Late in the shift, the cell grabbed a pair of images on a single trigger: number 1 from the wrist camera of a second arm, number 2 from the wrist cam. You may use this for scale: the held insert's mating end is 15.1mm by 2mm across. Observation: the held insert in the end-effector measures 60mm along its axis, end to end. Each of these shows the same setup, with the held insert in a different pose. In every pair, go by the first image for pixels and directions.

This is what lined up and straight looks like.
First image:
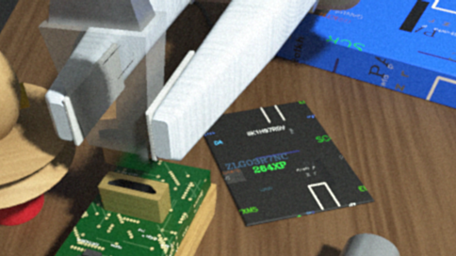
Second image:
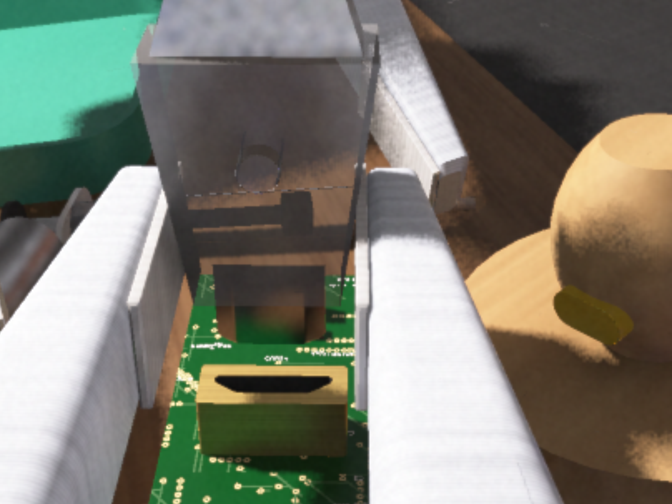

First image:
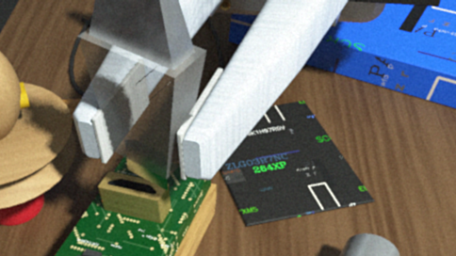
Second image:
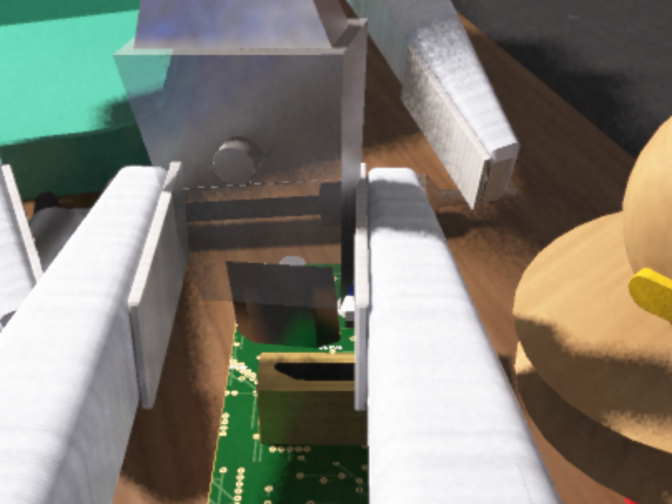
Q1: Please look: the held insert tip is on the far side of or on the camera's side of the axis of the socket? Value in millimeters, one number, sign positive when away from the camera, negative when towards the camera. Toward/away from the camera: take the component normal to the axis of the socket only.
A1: -3.6

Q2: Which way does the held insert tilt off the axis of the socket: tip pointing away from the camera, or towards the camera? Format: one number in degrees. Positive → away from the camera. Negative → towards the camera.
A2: +6
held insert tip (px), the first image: [149, 178]
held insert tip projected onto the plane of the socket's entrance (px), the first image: [151, 190]
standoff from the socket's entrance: 5.0 mm

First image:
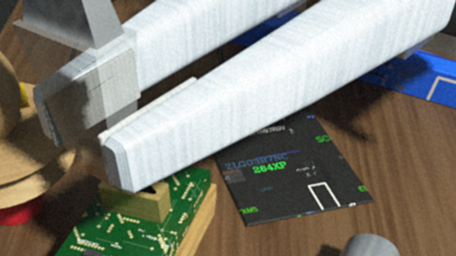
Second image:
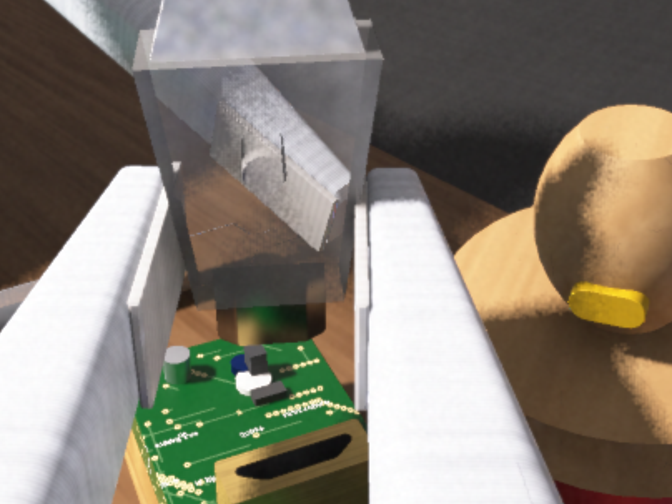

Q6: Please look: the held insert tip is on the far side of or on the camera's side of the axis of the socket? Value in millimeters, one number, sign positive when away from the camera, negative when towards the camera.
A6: -8.7

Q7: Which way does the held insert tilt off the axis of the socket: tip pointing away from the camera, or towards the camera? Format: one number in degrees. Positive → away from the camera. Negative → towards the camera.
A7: 0
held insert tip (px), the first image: [106, 180]
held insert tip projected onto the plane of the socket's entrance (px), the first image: [113, 209]
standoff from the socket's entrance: 11.7 mm
